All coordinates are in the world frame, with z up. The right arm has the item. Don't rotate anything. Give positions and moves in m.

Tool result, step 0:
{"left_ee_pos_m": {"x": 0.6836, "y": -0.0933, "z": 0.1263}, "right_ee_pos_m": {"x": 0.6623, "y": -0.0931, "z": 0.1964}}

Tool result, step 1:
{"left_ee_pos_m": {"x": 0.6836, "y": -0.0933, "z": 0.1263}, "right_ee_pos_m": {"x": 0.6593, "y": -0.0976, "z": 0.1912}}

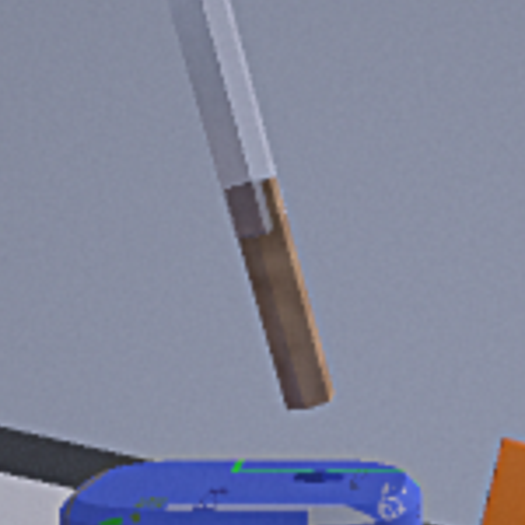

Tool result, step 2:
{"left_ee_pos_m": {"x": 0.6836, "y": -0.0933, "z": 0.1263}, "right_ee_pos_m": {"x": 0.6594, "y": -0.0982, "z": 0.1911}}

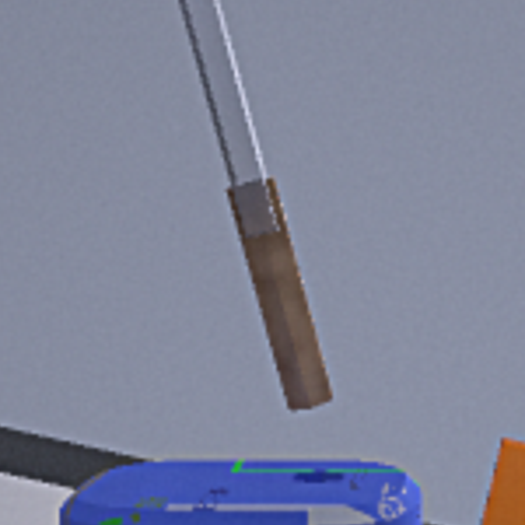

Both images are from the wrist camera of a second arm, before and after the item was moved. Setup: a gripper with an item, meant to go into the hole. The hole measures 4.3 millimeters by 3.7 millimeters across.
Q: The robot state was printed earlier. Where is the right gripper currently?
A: {"x": 0.6594, "y": -0.0982, "z": 0.1911}

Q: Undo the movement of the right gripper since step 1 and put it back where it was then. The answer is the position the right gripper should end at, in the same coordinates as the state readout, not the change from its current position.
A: {"x": 0.6593, "y": -0.0976, "z": 0.1912}
